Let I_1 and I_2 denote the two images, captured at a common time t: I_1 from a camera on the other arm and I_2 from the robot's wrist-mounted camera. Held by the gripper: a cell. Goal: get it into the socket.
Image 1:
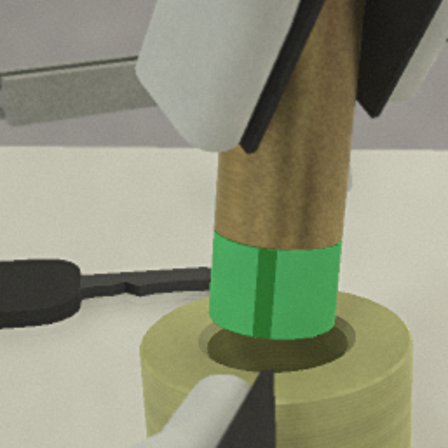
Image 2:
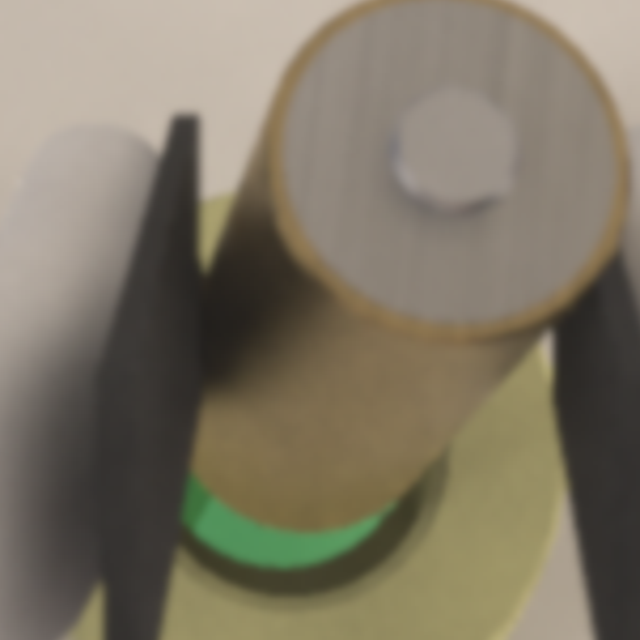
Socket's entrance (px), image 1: (277, 337)
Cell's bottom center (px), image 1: (272, 319)
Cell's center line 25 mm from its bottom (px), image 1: (288, 102)
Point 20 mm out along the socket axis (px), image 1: (272, 171)
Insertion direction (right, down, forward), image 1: [-0.03, 0.91, 0.41]
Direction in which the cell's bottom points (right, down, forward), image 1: [-0.12, 0.94, 0.32]
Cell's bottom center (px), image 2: (279, 437)
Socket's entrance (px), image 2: (291, 448)
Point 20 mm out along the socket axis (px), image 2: (291, 361)
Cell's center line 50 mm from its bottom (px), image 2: (451, 156)
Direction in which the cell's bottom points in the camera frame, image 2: [-0.16, 0.37, 0.92]
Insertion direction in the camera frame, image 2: [-0.03, 0.37, 0.93]
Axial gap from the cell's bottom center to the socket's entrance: 2.4 mm
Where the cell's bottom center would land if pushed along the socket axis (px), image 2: (279, 446)
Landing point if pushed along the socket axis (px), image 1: (272, 338)
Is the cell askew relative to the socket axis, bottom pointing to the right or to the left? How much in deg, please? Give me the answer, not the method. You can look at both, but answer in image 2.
Left, 7.6 degrees
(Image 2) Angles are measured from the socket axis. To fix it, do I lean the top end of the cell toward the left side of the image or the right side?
Left side
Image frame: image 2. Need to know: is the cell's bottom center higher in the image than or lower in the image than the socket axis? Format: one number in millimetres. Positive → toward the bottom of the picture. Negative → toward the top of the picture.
-0.1
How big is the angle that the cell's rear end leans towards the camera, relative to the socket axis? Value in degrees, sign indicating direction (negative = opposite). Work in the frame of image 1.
-4.6
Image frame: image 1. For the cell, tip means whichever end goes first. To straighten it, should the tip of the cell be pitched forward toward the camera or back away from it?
The tip should be pitched back away from the camera.
